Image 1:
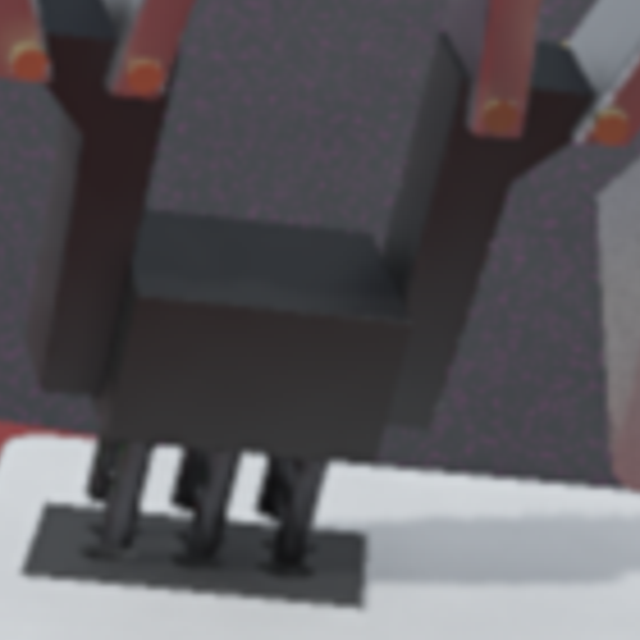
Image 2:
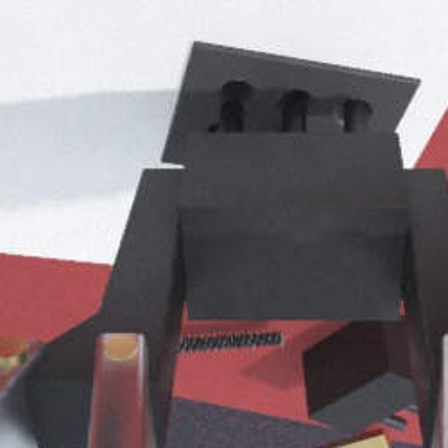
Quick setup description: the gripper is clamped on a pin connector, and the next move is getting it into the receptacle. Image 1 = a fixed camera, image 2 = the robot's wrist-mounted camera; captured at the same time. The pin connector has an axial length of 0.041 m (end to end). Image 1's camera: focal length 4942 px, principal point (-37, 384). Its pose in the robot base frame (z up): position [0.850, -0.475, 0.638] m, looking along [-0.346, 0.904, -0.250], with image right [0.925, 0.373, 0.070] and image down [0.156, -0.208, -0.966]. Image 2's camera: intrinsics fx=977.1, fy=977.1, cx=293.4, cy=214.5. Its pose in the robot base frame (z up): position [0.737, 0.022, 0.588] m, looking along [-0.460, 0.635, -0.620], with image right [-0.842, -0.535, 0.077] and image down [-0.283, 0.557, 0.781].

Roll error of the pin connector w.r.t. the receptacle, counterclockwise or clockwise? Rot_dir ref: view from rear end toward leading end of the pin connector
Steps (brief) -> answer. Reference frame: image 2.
Across its leading end, its midline runs from (225, 135) to (362, 135)
Matched to the receptacle, that would run from (227, 119) to (358, 151)
So it's rolled about 16° counterclockwise
=> counterclockwise
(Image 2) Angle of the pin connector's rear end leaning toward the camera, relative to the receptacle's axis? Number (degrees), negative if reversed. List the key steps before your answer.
Leading end at (293, 135)
30 mm back along its center line: (293, 226)
If it were straight, that would be at (306, 256)
The difference has a component of 26.1 px toward the camera
At about 3.36 px/mm, that's 26.1 / 3.36 = 7.8 mm
Its rear end leans asin(7.8 / 30) = 15° that way, so its leading end points away from the camera
=> 15
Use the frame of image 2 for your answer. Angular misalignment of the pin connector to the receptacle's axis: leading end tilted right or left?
right
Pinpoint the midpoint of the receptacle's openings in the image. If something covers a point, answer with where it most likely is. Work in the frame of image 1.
(198, 548)
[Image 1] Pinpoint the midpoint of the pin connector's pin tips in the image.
(193, 526)
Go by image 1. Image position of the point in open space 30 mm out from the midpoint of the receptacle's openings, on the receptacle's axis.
(217, 334)
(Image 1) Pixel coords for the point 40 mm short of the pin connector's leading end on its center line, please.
(256, 267)
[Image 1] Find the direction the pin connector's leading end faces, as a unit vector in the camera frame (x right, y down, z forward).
[-0.19, 0.86, 0.47]
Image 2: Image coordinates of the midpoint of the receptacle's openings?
(287, 125)
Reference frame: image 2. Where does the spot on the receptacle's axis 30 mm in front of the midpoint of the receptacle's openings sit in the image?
(299, 243)
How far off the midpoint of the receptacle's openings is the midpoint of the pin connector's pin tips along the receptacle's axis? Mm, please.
3.2 mm
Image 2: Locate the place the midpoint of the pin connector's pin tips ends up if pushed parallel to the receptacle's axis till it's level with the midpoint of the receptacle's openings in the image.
(292, 123)
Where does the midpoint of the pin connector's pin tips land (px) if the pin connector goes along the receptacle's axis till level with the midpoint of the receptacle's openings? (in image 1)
(191, 549)
